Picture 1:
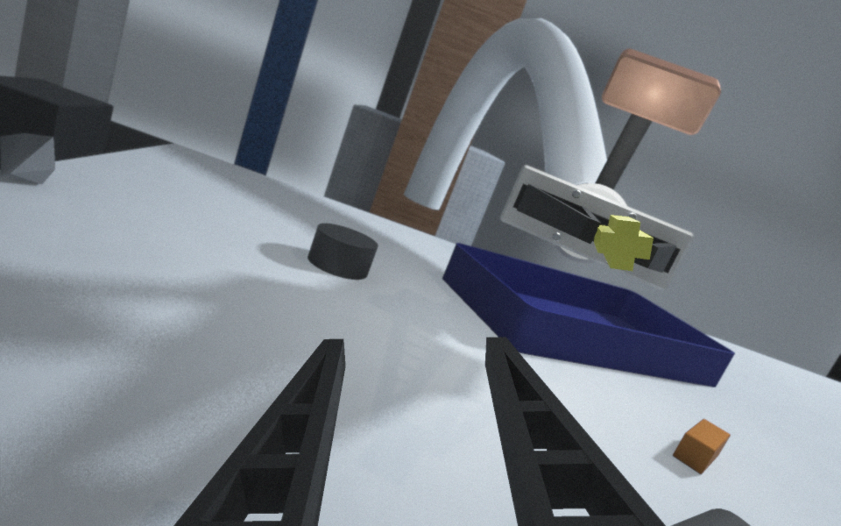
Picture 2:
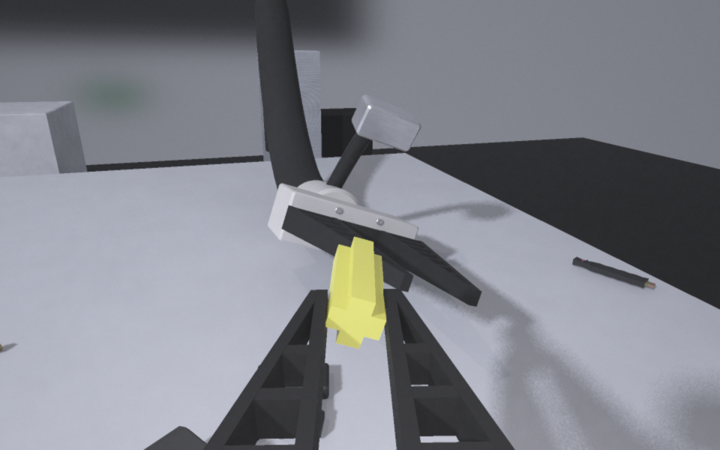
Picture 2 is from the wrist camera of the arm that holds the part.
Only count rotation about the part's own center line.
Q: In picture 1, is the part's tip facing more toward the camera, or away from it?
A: toward
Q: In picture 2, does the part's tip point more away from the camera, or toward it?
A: away
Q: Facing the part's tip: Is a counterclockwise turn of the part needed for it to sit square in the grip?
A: no
